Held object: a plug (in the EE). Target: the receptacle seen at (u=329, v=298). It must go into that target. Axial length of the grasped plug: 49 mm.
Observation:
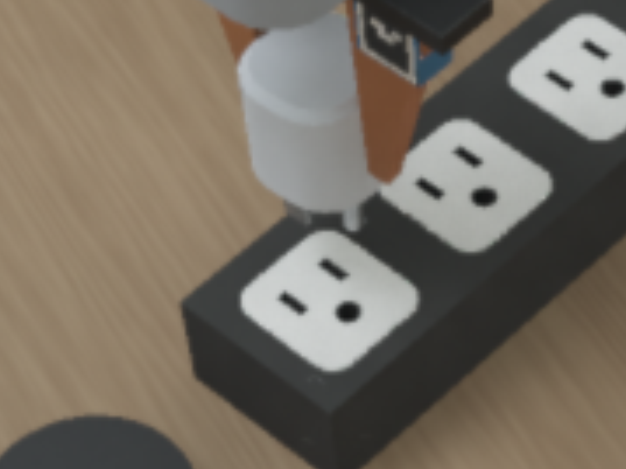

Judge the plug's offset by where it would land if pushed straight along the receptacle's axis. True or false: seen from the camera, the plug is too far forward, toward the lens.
False
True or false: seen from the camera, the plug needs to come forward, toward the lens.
True
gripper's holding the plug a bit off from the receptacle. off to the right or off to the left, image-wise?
to the right
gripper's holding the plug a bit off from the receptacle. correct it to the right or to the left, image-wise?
to the left
